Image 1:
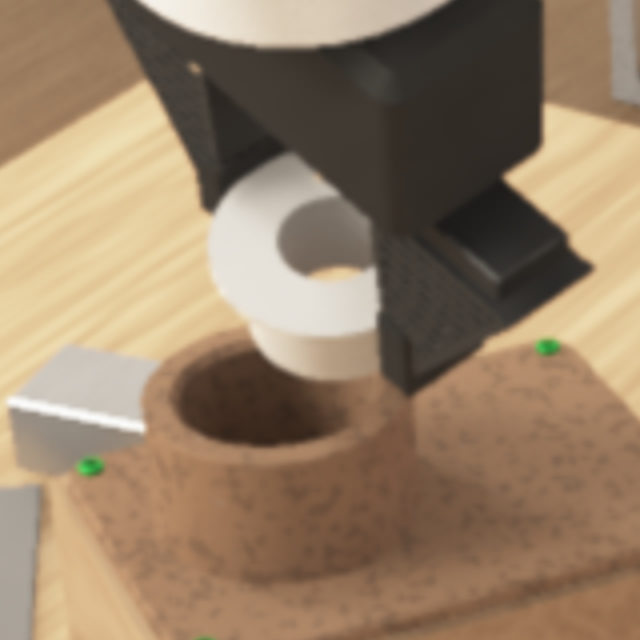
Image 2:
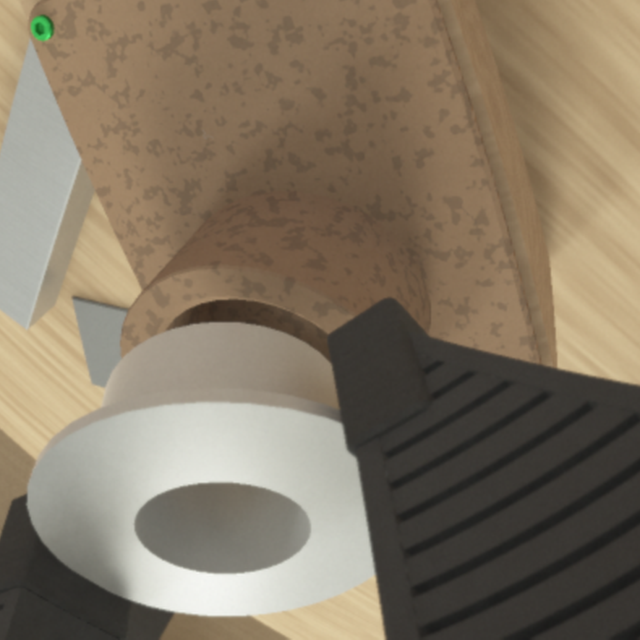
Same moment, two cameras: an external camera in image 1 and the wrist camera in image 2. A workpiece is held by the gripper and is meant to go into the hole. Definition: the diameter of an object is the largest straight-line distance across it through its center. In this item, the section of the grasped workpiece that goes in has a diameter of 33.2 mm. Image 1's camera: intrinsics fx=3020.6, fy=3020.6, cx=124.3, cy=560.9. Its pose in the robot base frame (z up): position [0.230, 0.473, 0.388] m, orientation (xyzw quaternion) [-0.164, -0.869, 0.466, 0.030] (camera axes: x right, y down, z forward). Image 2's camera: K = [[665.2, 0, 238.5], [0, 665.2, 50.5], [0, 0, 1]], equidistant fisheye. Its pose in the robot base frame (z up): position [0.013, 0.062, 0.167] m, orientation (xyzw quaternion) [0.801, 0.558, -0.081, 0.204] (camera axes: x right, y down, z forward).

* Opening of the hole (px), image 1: (275, 389)
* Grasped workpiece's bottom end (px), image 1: (337, 309)
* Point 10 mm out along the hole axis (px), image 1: (272, 343)
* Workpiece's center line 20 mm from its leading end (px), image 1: (331, 239)
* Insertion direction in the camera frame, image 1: [0.10, 0.82, 0.56]
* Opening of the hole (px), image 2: (255, 394)
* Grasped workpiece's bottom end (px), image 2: (225, 414)
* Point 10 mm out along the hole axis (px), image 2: (233, 434)
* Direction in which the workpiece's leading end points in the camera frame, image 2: [0.00, -0.24, 0.97]
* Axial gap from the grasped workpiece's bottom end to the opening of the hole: 17.8 mm
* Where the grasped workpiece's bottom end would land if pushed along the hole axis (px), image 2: (267, 339)
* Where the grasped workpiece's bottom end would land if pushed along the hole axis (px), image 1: (343, 391)
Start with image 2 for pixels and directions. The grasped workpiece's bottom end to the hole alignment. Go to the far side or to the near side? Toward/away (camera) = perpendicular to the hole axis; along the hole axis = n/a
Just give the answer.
Far side
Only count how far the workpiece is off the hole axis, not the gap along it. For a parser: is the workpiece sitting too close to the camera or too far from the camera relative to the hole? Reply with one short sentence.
It is too close to the camera.
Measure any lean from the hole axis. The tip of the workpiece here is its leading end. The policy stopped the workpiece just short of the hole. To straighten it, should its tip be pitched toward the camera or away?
Its tip should be pitched toward the camera.
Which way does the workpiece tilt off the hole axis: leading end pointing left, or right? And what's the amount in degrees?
Left, 19 degrees
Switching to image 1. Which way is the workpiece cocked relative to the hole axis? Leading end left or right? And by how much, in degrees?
Right, 1 degree
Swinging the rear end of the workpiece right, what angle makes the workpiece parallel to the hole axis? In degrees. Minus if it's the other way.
+1
